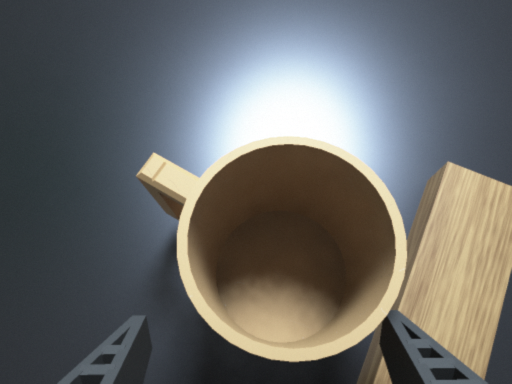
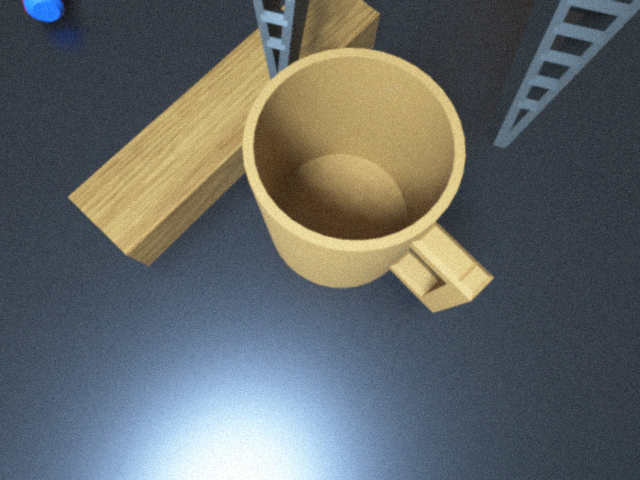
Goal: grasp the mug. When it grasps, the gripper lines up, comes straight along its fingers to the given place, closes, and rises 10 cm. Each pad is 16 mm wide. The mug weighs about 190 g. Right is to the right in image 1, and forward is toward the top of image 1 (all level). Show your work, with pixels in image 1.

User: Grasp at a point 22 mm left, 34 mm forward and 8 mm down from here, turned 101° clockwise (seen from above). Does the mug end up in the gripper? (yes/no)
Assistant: Open fingertips: (186, 351) and (230, 153)
Their height above the table: 51 mm
Way in: clear.
The fingers overlap it by 35 mm from their tips.
Width at the pads: 53 mm
Once gripped, the pads press on it head-on.
Weight: about 190 g
Center of mass: (271, 255)
The pads can hold that.
Answer: yes
